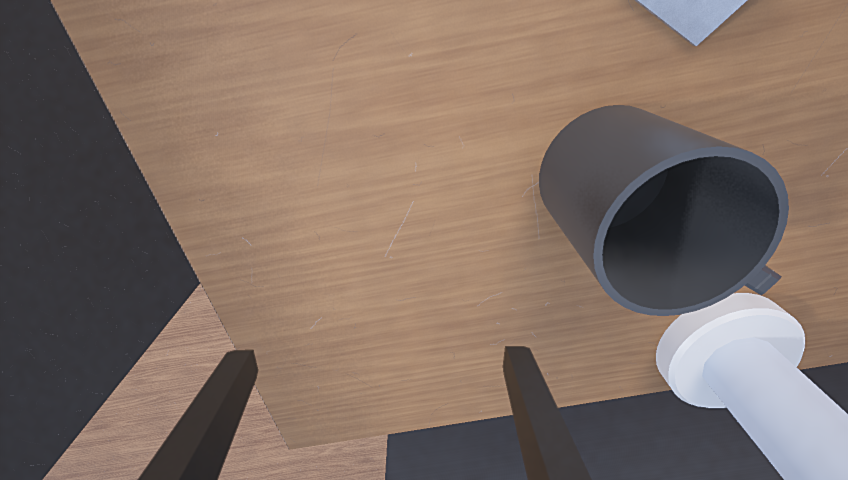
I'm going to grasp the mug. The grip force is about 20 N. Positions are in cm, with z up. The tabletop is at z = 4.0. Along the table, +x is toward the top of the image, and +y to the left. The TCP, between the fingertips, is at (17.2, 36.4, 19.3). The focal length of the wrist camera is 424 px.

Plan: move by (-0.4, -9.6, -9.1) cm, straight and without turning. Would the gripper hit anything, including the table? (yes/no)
no
